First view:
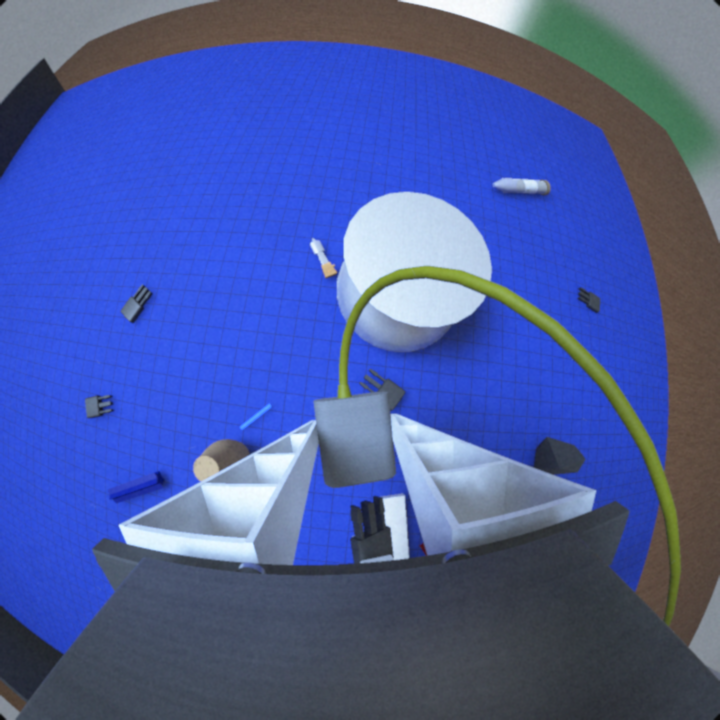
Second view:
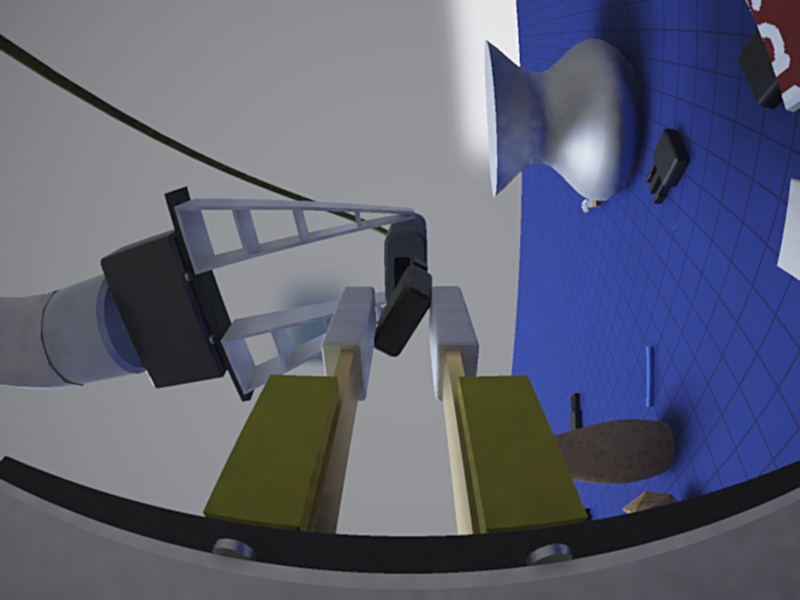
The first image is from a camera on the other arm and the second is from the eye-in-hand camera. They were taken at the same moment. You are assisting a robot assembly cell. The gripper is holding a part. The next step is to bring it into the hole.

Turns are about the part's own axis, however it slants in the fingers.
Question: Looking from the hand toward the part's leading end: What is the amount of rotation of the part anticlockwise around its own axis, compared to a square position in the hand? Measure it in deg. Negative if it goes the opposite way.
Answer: -29

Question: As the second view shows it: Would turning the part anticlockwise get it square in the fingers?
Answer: Yes
